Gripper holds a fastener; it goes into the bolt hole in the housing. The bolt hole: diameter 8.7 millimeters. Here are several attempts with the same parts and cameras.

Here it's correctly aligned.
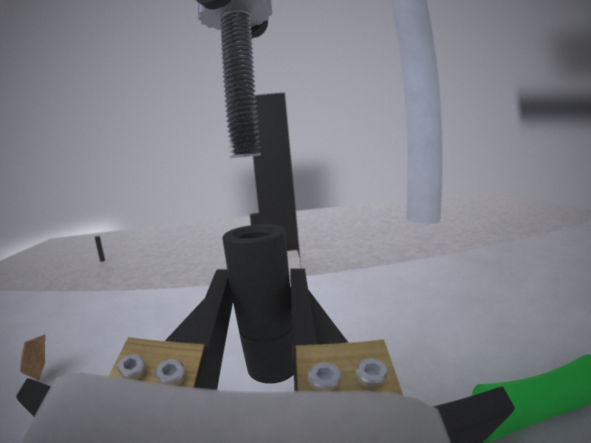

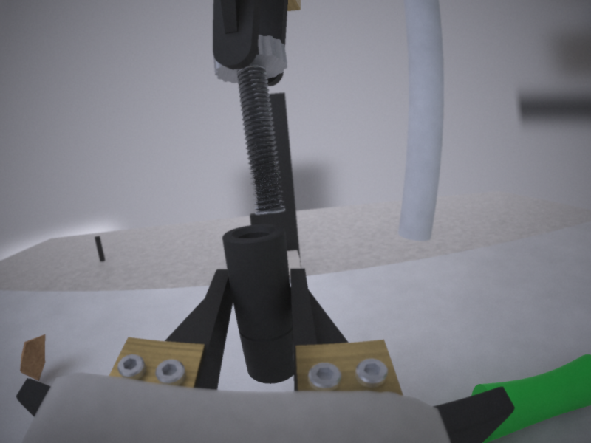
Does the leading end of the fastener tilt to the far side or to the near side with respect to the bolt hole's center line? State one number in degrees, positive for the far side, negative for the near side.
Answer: -6
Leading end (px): x=270, y=212
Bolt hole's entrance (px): x=253, y=231

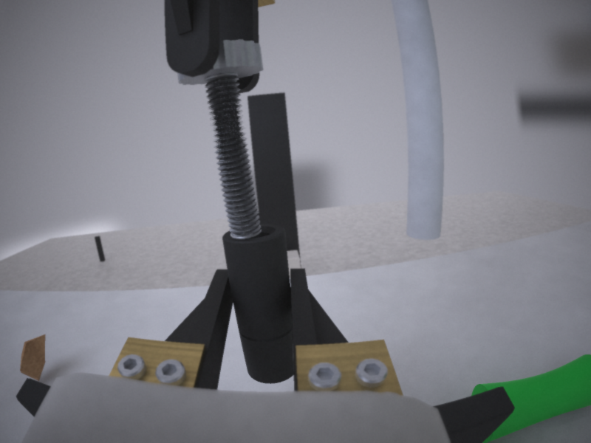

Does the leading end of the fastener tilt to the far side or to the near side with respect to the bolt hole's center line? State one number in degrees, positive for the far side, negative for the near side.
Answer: 7

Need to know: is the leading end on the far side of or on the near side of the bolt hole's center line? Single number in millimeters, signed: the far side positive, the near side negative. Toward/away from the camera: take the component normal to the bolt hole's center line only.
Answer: -2.7
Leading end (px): x=246, y=233
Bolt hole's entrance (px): x=253, y=231

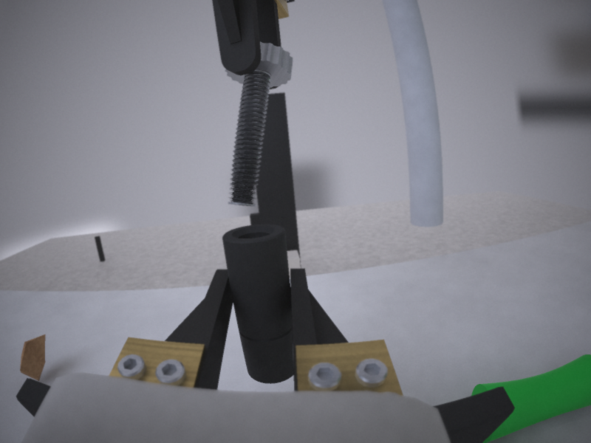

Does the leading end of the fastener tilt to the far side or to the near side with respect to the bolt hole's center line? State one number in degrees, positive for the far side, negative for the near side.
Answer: -10

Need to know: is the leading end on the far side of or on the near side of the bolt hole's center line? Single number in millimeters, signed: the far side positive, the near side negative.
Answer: 5.3
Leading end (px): x=241, y=205
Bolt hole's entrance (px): x=253, y=231

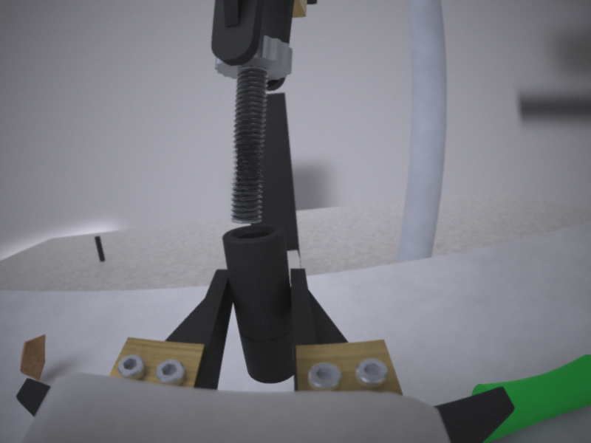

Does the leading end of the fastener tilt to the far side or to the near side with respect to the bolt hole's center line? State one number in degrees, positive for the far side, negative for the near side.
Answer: -2

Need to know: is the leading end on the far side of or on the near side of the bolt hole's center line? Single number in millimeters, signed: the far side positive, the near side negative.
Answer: -1.4
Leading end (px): x=246, y=221
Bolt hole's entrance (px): x=253, y=231

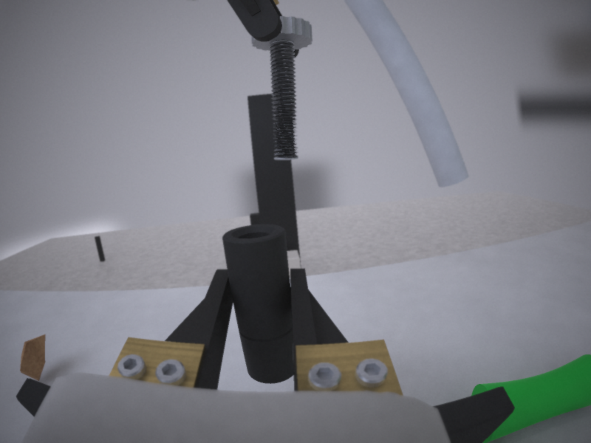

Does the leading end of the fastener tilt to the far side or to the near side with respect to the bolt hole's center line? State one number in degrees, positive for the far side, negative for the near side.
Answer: 3

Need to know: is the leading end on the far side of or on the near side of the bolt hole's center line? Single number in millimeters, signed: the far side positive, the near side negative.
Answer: 20.5
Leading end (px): x=286, y=158
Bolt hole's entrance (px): x=253, y=231

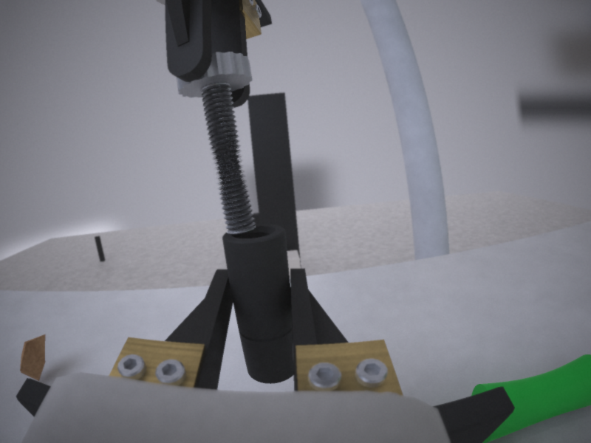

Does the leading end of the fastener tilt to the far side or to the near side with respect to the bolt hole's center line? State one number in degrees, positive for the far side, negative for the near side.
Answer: -2

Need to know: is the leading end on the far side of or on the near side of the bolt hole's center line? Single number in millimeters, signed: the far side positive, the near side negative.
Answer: 1.3
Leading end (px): x=241, y=230
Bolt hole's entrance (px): x=253, y=231

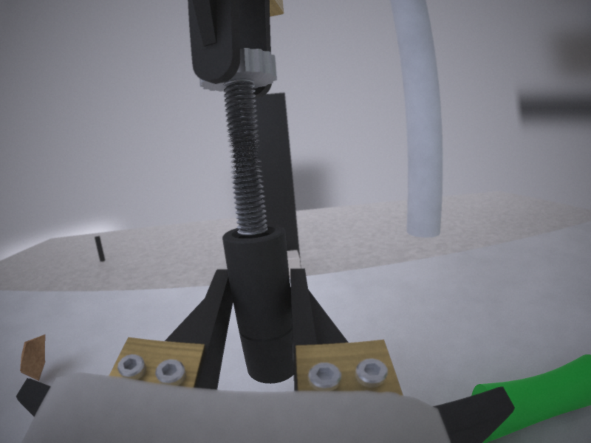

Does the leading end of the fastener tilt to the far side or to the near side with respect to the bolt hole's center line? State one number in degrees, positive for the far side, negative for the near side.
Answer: 0

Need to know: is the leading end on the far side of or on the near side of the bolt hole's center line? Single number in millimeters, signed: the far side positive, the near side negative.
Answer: 0.1
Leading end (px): x=252, y=231
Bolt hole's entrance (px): x=253, y=231
